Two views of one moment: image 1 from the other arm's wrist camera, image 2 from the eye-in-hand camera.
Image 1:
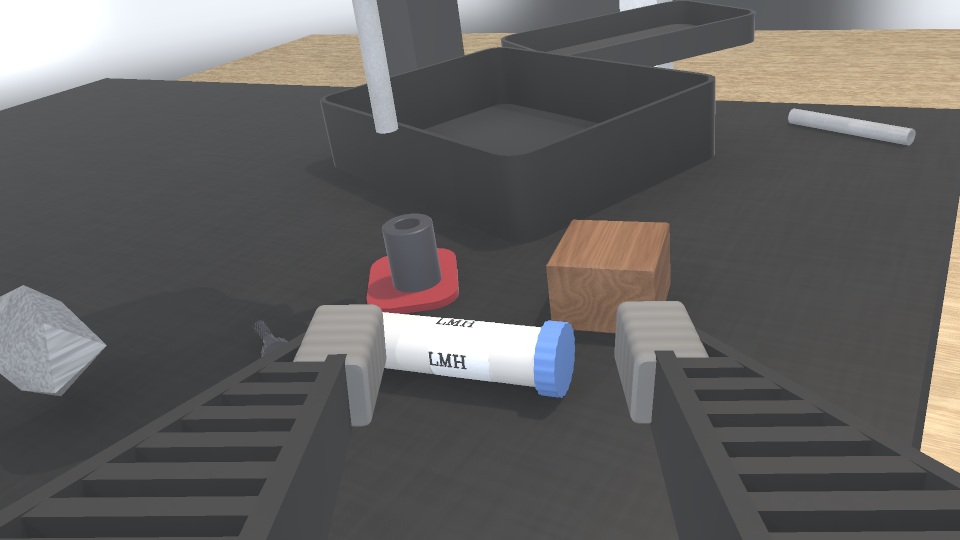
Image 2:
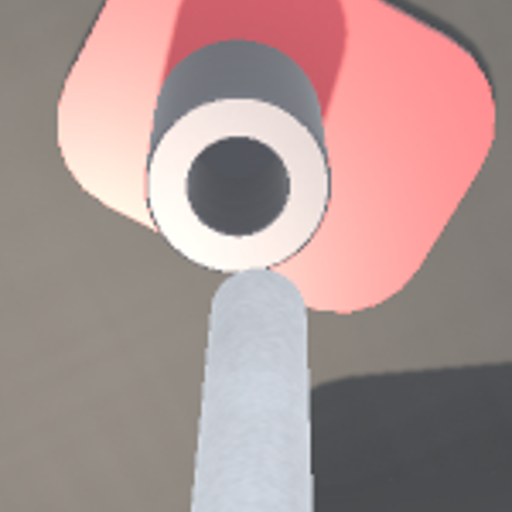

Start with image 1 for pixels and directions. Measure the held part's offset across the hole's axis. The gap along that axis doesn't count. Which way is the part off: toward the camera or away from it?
Away from the camera, 1.4 mm.

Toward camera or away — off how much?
1.4 mm away from the camera.
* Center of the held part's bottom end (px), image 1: (387, 129)
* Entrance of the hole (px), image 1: (406, 223)
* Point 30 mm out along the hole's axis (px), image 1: (392, 144)
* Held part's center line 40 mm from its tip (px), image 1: (365, 9)
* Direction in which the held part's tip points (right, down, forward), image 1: [0.11, 0.88, 0.47]
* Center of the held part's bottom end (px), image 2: (258, 313)
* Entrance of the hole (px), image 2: (237, 186)
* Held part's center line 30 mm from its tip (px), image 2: (253, 474)
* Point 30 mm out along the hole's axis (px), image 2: (238, 293)
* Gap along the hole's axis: 35.1 mm
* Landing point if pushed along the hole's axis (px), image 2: (254, 185)
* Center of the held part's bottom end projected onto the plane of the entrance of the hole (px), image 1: (404, 222)
